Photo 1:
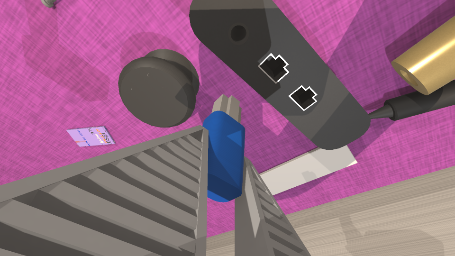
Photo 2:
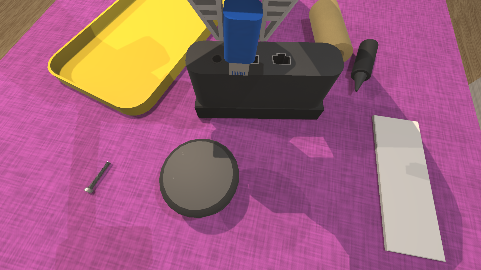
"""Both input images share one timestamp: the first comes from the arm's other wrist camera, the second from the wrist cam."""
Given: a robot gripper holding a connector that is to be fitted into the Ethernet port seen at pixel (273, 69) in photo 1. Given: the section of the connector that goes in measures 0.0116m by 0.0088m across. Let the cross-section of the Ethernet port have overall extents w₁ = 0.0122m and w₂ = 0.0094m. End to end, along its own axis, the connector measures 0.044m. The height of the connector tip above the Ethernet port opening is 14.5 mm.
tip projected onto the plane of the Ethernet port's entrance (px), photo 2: [238, 85]
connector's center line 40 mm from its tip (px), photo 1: [216, 177]

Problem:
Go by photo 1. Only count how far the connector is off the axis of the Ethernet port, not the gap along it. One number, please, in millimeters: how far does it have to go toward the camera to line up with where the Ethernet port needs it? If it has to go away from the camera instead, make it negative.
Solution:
+9.5 mm
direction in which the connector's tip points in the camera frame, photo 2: [-0.06, 0.31, 0.95]

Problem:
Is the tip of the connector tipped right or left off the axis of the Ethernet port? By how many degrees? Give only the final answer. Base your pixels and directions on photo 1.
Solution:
right, 3°
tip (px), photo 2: [238, 71]
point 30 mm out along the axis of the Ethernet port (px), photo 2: [251, 23]
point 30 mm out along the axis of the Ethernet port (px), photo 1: [283, 98]
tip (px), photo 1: [228, 104]

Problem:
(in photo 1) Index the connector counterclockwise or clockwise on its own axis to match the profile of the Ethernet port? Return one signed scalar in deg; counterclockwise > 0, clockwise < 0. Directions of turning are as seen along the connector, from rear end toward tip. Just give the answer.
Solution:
0

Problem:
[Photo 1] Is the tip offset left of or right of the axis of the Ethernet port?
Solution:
left

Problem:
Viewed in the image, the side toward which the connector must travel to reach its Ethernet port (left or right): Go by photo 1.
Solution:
Right
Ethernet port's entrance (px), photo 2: [249, 59]
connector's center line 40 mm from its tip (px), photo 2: [242, 17]

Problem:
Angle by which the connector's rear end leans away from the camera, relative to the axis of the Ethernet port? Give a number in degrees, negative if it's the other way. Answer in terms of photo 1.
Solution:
6

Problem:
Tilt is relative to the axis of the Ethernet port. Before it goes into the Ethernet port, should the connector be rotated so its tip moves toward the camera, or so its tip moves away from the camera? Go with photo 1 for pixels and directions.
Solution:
It should be rotated so its tip moves away from the camera.
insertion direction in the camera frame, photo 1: [0.07, -0.60, 0.80]
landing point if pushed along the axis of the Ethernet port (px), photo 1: [229, 91]
